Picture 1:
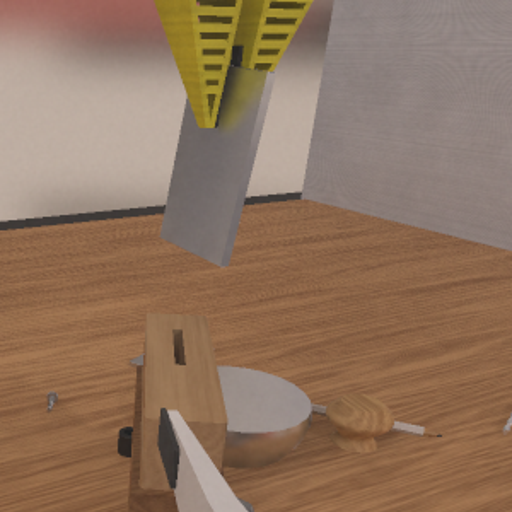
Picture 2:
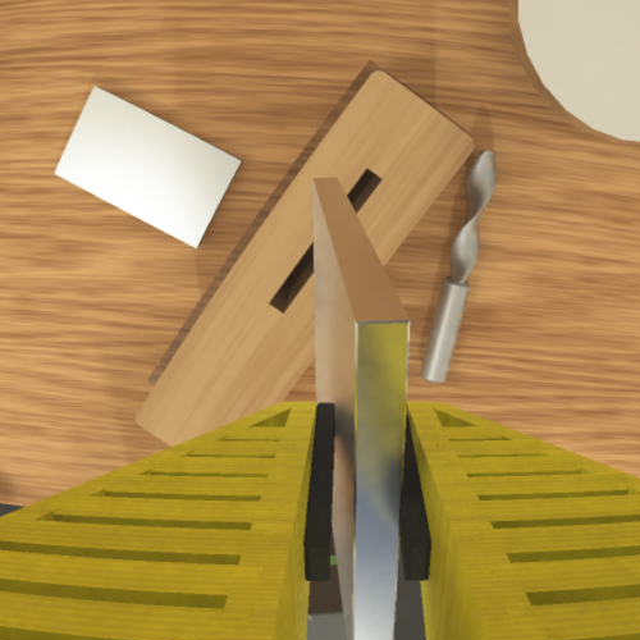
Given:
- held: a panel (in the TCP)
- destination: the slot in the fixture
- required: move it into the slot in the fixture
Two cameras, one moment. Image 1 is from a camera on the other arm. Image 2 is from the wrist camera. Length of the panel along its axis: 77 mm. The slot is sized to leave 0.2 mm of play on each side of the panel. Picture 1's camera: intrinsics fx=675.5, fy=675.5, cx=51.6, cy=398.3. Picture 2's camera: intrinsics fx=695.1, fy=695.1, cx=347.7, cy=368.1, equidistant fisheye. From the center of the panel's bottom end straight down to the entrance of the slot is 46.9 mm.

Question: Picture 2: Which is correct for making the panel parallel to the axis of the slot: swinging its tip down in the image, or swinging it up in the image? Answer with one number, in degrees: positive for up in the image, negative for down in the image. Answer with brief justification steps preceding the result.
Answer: Tip at (325, 289)
50 mm back along its center line: (350, 407)
If it were straight, that would be at (314, 384)
The difference has a component of 24.4 px down in the image
At about 7.09 px/mm, that's 24.4 / 7.09 = 3.4 mm
Its rear end leans asin(3.4 / 50) = 4° that way, so its tip points up in the image
So: -4

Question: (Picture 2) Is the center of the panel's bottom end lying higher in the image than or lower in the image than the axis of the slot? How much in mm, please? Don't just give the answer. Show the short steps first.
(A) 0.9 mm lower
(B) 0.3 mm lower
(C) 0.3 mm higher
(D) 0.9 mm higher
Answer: Tip at (325, 289), slot at (324, 242)
Gap along the axis ≈ 46.9 mm
Pushed straight in, it lands at (331, 245)
Its miss has a component of 3.2 px down in the image
Scale that way ≈ 3.74 px/mm
Offset = 3.2 / 3.74 = 0.9 mm
So: A

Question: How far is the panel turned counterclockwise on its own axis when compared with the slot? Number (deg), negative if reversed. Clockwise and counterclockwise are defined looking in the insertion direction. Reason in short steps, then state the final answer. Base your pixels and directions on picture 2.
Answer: Across its tip, its midline runs from (314, 289) to (337, 288)
Matched to the slot, that would run from (316, 282) to (335, 295)
So it's rolled about 36° counterclockwise
So: 36

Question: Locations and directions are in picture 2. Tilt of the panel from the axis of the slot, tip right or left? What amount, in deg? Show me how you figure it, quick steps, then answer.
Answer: Tip at (325, 289)
50 mm back along its center line: (350, 407)
If it were straight, that would be at (314, 384)
The difference has a component of 36.3 px right
At about 7.7 px/mm, that's 36.3 / 7.7 = 4.7 mm
Its rear end leans asin(4.7 / 50) = 5° that way, so its tip points left
So: Left, 5 degrees

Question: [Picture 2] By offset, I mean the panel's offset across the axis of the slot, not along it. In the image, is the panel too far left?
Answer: No
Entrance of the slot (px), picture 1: (178, 346)
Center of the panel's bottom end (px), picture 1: (192, 251)
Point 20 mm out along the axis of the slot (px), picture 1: (182, 307)
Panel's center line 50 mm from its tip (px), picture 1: (217, 136)
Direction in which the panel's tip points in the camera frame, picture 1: [-0.12, 0.87, 0.47]
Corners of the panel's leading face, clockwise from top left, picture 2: (312, 177), (337, 177), (337, 389), (315, 390)
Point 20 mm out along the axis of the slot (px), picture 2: (321, 257)
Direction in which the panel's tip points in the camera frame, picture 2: [-0.09, -0.42, 0.90]
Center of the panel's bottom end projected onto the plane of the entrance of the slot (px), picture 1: (182, 345)

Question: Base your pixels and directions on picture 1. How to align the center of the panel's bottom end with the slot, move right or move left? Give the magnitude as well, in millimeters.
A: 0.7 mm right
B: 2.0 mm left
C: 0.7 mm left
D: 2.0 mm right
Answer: B

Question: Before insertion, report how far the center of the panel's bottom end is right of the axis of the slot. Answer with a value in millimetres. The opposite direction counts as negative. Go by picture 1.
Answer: 2.0
